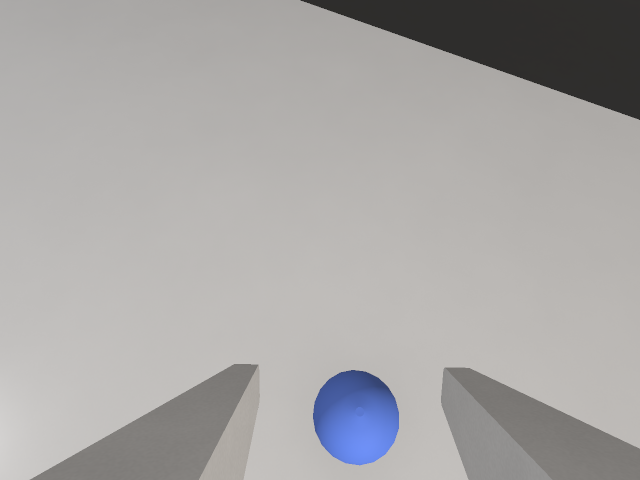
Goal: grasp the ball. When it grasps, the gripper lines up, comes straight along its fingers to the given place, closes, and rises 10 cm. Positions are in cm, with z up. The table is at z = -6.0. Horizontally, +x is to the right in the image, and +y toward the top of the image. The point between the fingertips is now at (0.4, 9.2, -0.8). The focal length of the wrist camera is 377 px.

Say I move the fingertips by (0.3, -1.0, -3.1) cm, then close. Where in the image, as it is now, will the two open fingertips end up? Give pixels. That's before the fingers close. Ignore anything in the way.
(277, 419) and (432, 422)

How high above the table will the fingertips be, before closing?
2.0 cm

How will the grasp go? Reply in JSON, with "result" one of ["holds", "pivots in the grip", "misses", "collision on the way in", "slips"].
{"result": "holds"}

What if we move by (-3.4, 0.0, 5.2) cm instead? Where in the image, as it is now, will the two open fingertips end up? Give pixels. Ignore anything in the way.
(67, 345) and (351, 350)

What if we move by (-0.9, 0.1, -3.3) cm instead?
(249, 392) and (397, 394)
